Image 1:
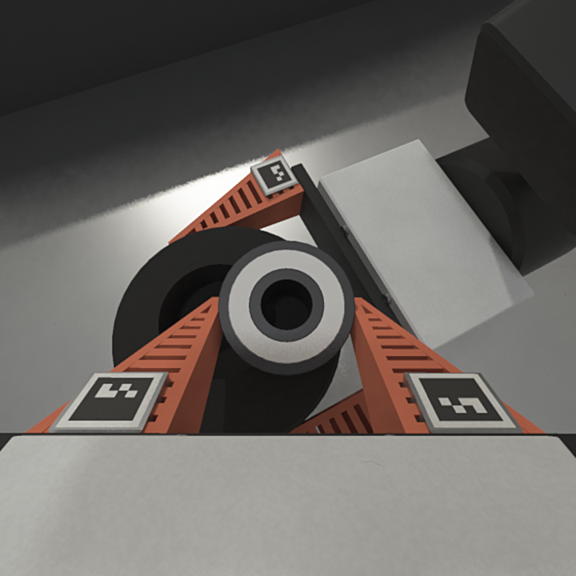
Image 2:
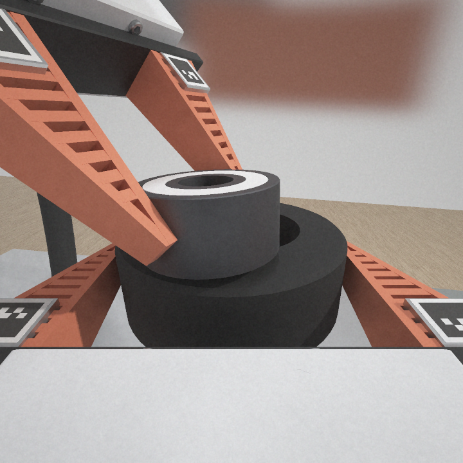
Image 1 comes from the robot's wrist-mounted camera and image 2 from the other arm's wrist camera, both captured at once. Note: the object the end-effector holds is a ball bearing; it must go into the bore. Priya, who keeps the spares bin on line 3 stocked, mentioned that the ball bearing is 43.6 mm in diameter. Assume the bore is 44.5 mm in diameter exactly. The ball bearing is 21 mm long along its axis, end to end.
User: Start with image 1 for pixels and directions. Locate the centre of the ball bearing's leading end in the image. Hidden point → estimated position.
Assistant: (286, 316)

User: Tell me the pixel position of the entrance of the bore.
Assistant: (217, 318)

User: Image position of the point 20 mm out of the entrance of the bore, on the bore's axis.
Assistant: (207, 305)

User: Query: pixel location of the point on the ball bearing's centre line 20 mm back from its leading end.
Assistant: (286, 304)

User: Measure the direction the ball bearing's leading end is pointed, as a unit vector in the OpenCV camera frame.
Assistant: [0.00, 0.25, 0.97]

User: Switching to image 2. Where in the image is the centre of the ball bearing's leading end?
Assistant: (211, 245)

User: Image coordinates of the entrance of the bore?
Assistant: (243, 226)

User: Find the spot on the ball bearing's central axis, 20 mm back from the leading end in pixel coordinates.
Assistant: (206, 183)

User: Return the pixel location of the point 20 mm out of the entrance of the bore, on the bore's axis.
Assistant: (243, 177)

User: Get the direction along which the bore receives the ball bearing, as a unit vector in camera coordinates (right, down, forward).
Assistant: [0.02, 0.92, 0.38]

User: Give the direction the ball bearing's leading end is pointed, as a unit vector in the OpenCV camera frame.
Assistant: [0.05, 0.94, 0.35]

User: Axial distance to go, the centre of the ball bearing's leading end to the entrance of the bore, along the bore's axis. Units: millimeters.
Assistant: 3.1 mm

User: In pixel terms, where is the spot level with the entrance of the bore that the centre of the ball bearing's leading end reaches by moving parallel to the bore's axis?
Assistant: (211, 253)

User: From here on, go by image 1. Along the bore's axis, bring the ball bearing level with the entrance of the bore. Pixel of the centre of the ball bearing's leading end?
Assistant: (286, 317)

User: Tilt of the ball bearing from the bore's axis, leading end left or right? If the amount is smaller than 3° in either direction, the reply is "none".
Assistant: none

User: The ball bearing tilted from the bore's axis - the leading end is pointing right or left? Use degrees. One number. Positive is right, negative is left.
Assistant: 1

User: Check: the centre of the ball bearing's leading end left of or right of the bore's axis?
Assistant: right

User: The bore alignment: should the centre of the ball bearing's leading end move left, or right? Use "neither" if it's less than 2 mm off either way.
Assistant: left

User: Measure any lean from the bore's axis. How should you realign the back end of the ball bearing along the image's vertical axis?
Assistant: Tilt it up

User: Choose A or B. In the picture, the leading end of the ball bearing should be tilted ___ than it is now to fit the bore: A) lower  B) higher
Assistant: A

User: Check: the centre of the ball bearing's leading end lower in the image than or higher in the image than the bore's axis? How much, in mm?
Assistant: higher, 0.5 mm
